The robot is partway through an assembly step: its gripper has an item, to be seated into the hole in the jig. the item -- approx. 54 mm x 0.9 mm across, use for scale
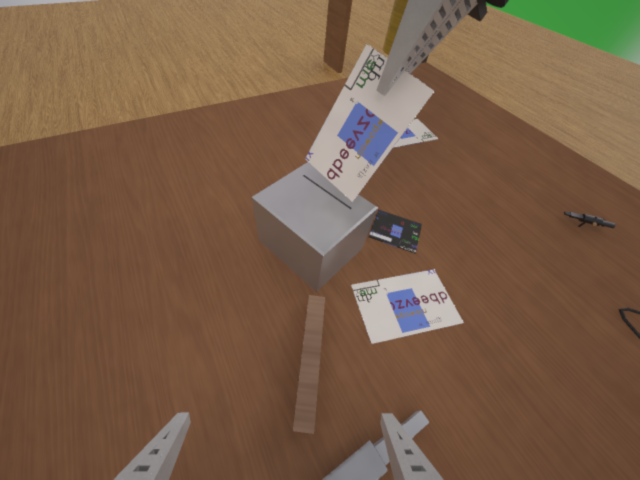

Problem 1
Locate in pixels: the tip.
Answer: (328, 179)

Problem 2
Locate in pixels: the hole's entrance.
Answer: (326, 191)

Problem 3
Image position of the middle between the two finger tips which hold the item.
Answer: (382, 93)

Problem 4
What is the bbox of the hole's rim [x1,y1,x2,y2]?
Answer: [302, 174, 351, 209]

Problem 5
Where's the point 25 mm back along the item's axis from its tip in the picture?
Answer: (345, 152)

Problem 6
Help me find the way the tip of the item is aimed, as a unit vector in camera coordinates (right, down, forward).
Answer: [-0.46, 0.66, 0.59]

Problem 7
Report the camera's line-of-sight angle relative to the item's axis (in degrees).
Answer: 67.6

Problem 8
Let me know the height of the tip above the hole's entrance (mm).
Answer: 15.3

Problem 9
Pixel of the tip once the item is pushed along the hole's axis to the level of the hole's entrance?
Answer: (326, 193)

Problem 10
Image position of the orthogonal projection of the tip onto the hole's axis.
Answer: (328, 177)

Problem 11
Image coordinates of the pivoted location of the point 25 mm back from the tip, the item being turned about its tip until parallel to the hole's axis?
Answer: (332, 153)

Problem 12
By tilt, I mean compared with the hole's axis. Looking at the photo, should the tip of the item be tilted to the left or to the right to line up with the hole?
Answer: To the right.

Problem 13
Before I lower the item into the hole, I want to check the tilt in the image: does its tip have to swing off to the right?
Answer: Yes

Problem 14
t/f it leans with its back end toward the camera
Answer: false

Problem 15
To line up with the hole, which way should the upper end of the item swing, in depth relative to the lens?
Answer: Toward the lens
